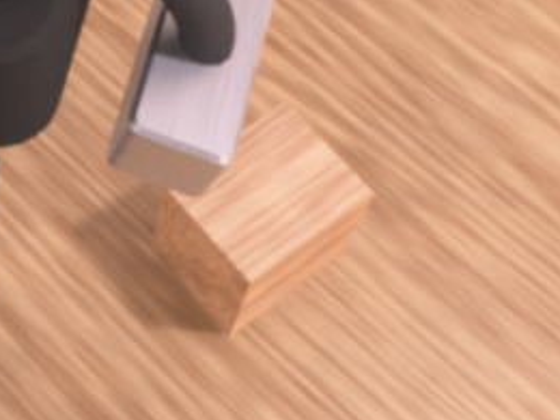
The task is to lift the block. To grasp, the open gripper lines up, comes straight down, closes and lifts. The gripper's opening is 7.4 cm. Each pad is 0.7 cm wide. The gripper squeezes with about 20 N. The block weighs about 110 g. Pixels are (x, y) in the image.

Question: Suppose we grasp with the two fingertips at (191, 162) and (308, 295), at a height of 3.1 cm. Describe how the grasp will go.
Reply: It's held firmly, and lifts cleanly.
